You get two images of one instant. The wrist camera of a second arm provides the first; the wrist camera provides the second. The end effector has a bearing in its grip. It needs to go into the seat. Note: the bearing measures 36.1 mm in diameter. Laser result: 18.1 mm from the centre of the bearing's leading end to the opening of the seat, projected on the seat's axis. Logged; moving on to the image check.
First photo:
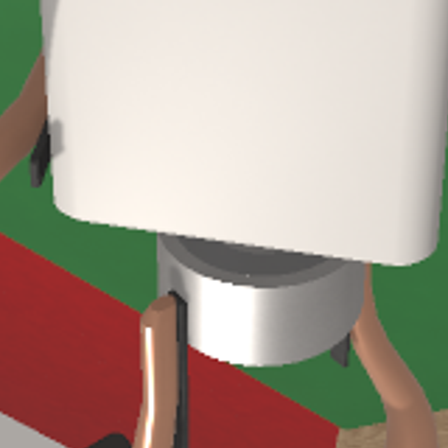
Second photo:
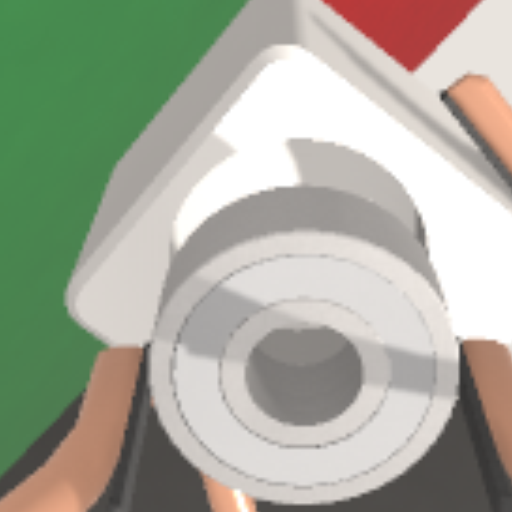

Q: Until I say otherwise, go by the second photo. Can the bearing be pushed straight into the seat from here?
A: Yes. It's lined up and straight, so push it straight in.
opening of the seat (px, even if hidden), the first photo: (262, 122)
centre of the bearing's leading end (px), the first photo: (262, 215)
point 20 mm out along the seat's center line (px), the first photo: (261, 224)
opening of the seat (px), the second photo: (298, 261)
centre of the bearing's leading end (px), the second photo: (301, 318)
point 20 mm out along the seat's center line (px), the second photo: (302, 323)
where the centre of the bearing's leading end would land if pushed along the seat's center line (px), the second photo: (298, 262)
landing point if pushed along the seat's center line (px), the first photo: (263, 122)
